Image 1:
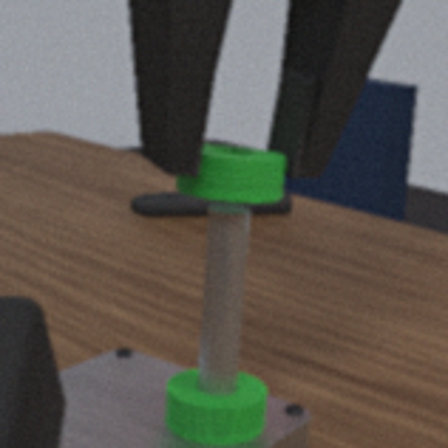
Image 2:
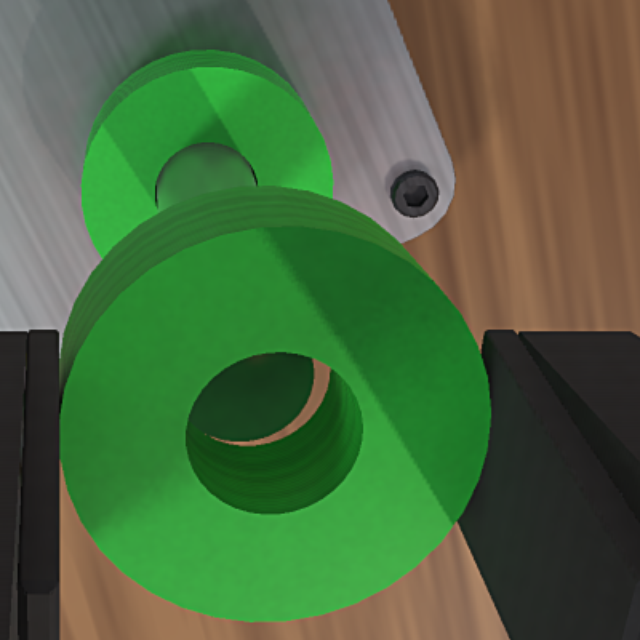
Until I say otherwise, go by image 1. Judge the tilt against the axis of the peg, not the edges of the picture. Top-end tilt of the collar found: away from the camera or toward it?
The top end is tilted 3° away from the camera.

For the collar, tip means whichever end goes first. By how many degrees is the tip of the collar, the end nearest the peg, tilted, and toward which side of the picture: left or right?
2° to the left

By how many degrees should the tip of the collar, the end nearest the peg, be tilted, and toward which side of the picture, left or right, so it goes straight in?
2° to the right

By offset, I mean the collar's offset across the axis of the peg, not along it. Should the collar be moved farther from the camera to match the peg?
No

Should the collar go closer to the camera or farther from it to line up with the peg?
Closer

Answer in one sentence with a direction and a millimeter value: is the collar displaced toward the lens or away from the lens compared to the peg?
It is displaced 1.8 mm away from the lens.

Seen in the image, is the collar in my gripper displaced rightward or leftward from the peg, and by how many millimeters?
Leftward, 0.7 mm

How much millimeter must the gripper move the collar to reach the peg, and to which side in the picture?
0.7 mm to the right

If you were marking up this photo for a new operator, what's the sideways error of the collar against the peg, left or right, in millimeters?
Left, 0.7 mm
